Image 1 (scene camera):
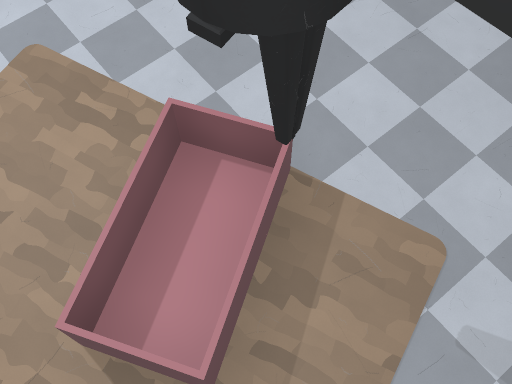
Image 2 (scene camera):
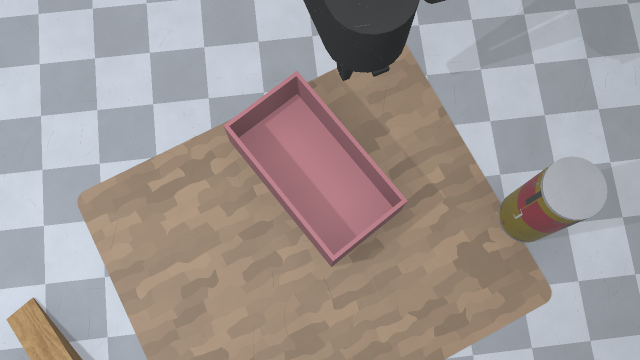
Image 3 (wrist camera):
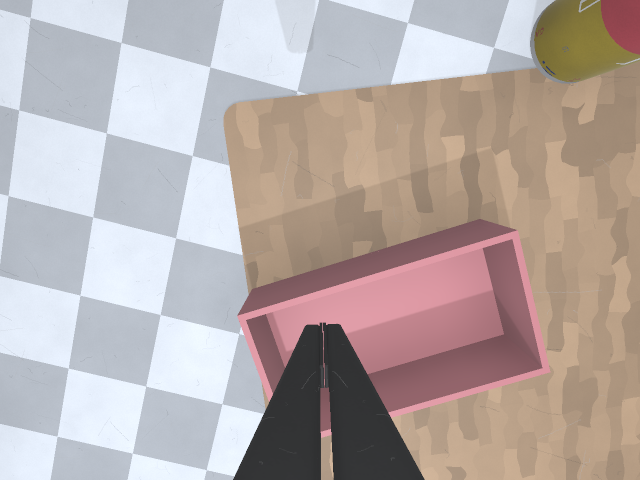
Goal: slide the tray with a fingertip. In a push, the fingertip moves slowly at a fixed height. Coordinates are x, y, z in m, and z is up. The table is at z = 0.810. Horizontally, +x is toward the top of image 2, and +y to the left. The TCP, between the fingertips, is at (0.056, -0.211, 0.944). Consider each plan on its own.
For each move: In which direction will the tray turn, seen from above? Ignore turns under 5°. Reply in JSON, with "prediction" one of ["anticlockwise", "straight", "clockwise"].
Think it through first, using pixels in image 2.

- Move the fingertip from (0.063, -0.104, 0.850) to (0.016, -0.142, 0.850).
Center of mass: (314, 171)
Path: (230, 103) to (267, 148)
Looking along the push, its line passes 0.025 m right of the center of mass.
Pushing on the right turns it counterclockwise.
Answer: {"prediction": "anticlockwise"}

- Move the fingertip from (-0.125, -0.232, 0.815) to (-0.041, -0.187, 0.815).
Center of mass: (314, 171)
Path: (360, 299) to (314, 214)
Looking along the push, its line passes 0.019 m left of the center of mass.
Pushing on the left turns it clockwise.
Answer: {"prediction": "clockwise"}

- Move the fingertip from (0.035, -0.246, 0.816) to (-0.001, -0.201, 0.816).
Center of mass: (314, 171)
Path: (372, 140) to (328, 175)
Looking along the push, its line passes 0.009 m left of the center of mass.
Pushing on the left turns it clockwise.
Answer: {"prediction": "clockwise"}

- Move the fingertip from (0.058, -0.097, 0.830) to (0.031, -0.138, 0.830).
Center of mass: (314, 171)
Path: (225, 114) to (265, 140)
Looking along the push, its line passes 0.001 m right of the center of mass.
That leaves almost no lever to turn it.
Answer: {"prediction": "straight"}
